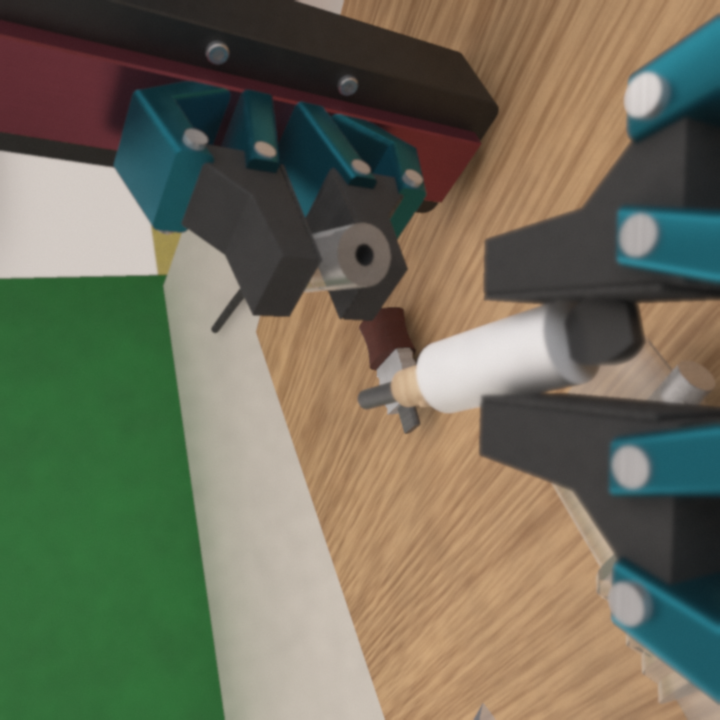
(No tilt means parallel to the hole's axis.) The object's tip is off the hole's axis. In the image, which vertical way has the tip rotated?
Down
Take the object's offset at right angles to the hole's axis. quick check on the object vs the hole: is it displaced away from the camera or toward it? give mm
toward the camera, 1 mm
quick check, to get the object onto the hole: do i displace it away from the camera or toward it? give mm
away from the camera, 1 mm
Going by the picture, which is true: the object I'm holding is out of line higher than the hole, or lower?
lower
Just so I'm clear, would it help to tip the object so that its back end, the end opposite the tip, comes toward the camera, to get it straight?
Yes
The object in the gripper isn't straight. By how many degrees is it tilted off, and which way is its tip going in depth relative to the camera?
3°, tip toward the camera
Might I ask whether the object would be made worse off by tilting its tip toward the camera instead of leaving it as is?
Yes
